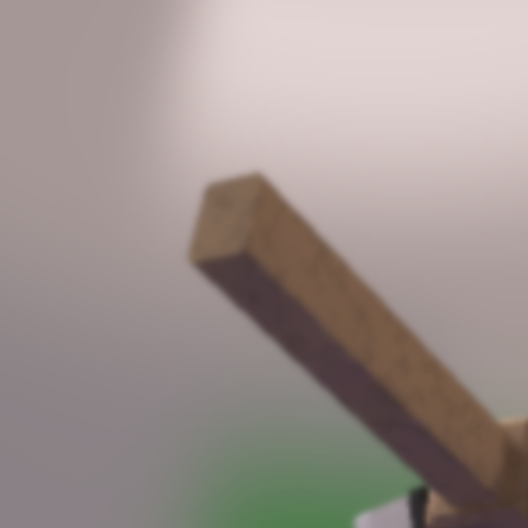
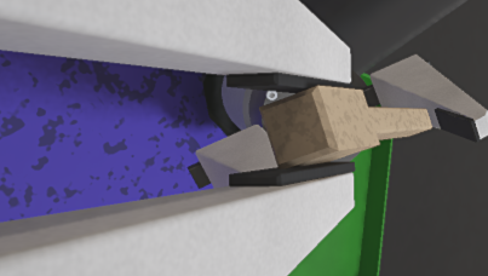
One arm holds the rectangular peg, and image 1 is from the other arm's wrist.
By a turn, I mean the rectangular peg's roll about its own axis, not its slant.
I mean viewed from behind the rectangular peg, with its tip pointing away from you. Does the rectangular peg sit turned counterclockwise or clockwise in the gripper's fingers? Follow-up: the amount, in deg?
counterclockwise, 17°

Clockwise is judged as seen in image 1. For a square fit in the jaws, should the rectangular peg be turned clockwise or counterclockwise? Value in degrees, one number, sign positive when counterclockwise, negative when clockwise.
+17

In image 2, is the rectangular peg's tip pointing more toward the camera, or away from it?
away

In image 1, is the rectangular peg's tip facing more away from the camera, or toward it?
toward
